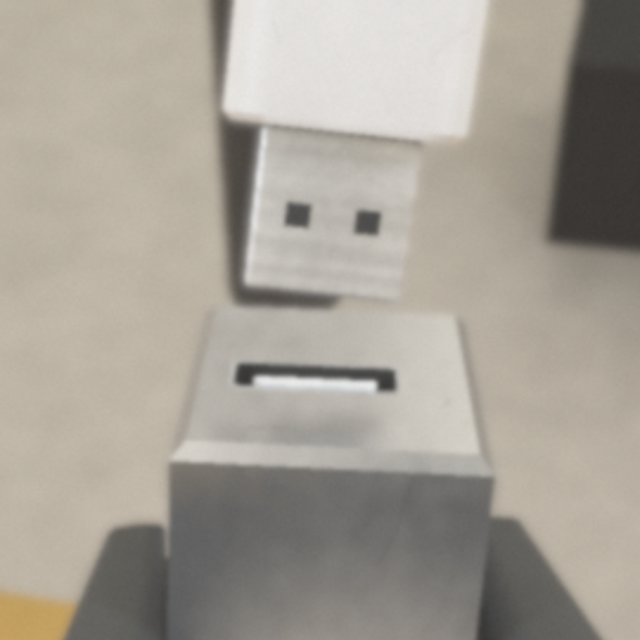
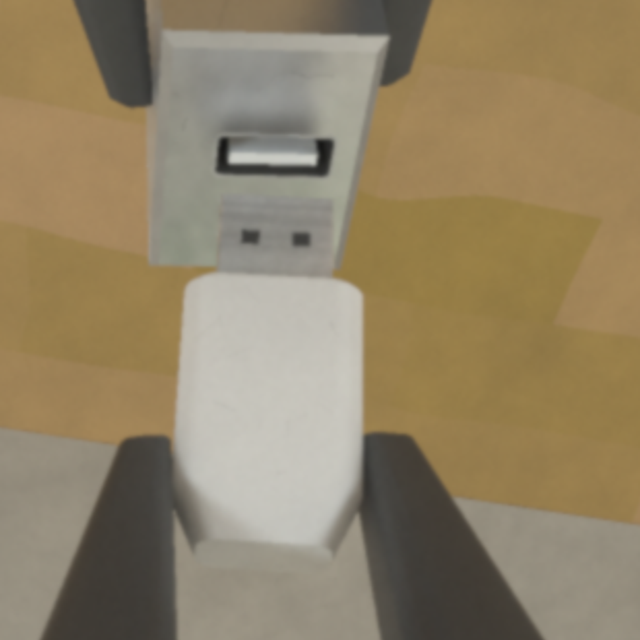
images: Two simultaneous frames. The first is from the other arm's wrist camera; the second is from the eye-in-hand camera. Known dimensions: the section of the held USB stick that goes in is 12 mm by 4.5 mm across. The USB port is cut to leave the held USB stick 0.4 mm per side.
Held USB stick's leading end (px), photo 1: (321, 291)
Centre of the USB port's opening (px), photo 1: (315, 377)
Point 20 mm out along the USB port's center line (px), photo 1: (329, 117)
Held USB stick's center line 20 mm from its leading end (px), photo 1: (357, 17)
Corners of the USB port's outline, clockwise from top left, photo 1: (236, 361), (395, 368), (397, 393), (232, 386)
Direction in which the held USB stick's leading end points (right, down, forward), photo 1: [-0.10, 0.94, 0.31]
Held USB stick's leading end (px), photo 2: (275, 208)
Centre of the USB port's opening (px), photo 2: (274, 156)
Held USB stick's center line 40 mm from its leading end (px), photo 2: (263, 548)
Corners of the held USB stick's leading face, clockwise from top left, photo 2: (220, 191), (334, 197), (329, 223), (219, 218)
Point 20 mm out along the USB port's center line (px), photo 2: (288, 283)
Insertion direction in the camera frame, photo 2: [-0.01, -0.79, 0.61]
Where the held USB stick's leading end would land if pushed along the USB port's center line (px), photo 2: (271, 169)
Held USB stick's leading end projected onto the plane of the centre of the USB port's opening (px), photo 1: (316, 369)
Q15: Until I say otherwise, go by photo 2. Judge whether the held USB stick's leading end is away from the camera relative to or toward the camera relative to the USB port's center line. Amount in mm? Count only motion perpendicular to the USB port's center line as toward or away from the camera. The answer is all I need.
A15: Away, 2 mm
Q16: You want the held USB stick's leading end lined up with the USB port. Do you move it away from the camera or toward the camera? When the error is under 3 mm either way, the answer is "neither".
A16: neither
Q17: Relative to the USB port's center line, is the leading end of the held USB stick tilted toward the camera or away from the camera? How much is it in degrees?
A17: Toward, 11 degrees
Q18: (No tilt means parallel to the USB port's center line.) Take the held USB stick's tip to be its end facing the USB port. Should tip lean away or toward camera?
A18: away
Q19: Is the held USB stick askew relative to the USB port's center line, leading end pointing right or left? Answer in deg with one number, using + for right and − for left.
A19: 7
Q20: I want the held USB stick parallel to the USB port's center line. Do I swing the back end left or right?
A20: Right
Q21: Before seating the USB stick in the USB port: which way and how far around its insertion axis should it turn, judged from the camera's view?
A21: clockwise 3°
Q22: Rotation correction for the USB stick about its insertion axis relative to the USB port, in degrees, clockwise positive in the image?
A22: +3
